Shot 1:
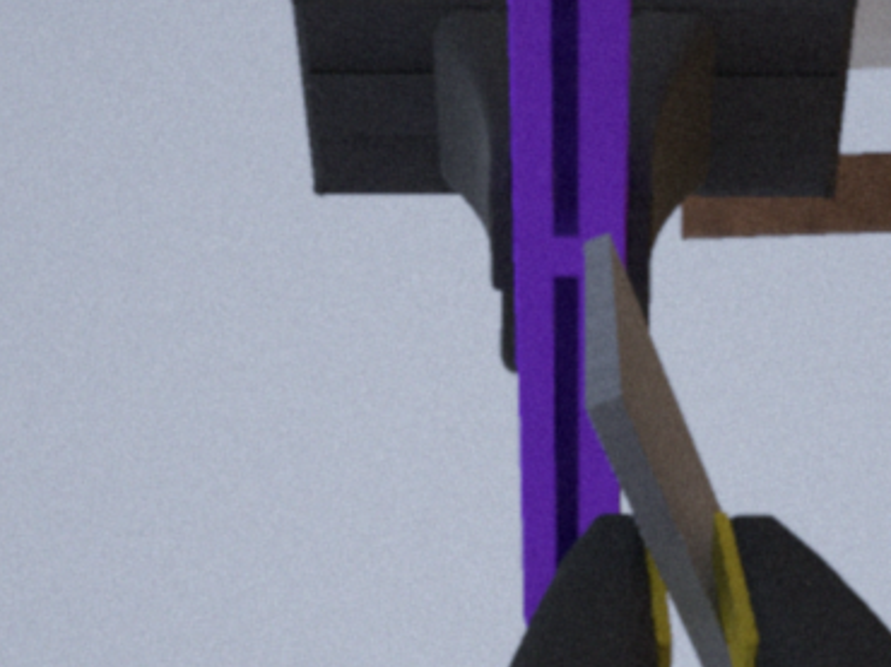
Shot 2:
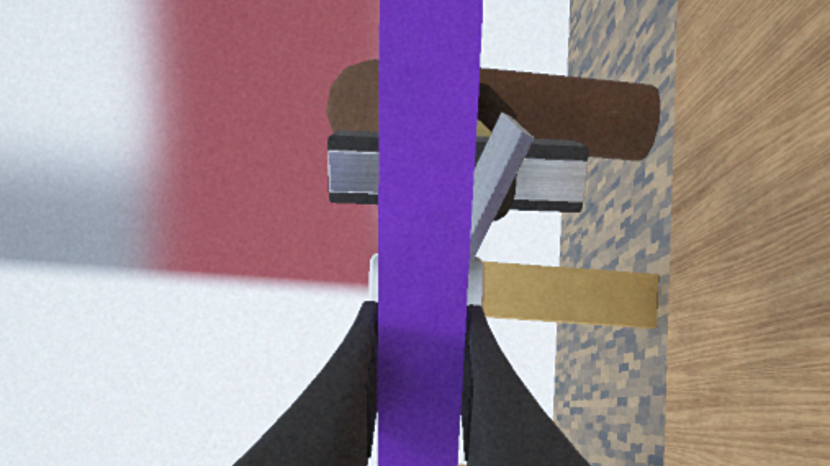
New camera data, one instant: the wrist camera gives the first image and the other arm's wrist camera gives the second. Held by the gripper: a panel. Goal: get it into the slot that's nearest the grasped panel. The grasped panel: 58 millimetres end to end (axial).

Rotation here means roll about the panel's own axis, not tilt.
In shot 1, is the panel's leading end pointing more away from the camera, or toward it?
Away
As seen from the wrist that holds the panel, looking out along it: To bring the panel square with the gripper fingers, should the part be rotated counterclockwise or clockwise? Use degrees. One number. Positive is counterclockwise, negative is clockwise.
-23
